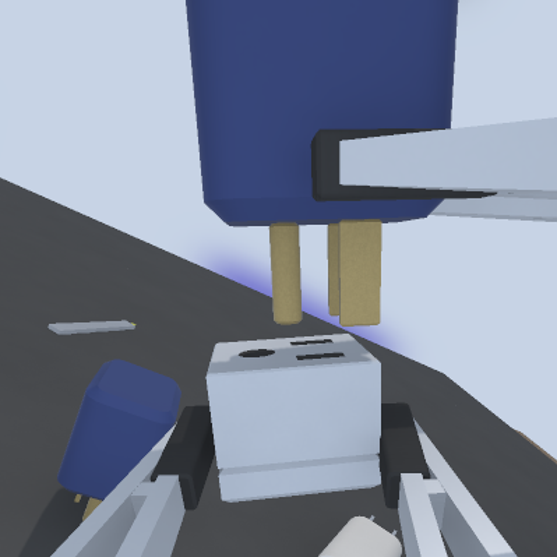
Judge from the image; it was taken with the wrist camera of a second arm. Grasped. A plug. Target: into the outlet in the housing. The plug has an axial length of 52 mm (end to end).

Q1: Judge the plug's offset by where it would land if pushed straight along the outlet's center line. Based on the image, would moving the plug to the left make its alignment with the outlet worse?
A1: No
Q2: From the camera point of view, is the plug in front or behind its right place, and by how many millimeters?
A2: In front, 6.6 mm
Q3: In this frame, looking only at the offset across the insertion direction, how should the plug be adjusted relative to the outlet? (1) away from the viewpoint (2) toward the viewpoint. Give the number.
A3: 1
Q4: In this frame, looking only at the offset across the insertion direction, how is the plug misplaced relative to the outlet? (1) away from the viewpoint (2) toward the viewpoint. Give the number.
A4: 2
